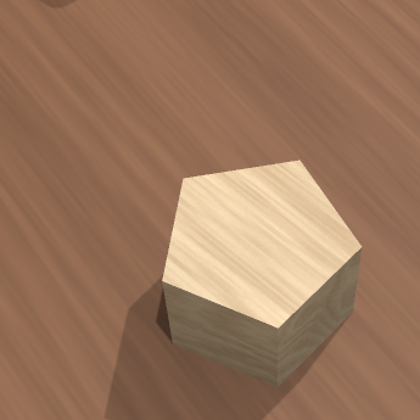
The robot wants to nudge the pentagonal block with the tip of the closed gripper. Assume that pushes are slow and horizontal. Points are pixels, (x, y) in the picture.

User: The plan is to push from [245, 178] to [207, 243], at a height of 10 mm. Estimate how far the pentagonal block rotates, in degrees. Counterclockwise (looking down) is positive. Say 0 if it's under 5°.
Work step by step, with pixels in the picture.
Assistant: In the picture, it goes mostly down.
The center of mass is at [258, 270]. Projected to the push's height, it's at [258, 284].
The push's line passes left of the center of mass.
Pushing down, left of the center of mass, turns it counterclockwise.
Answer: 28
